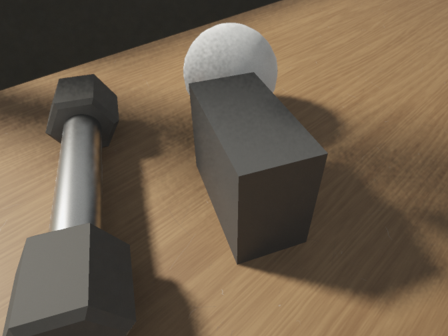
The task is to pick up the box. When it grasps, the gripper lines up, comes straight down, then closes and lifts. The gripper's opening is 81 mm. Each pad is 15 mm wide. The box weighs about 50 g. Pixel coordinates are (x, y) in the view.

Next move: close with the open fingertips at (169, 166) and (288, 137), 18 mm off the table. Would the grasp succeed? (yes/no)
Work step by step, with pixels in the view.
Way in: clear.
The fingers overlap it by 45 mm from their tips.
Width at the pads: 39 mm
Once gripped, the pads press on it head-on.
Weight: about 50 g
Center of mass: (246, 160), 26 mm horizontally from the middle of where it's gripped
The pads can hold that.
Answer: yes
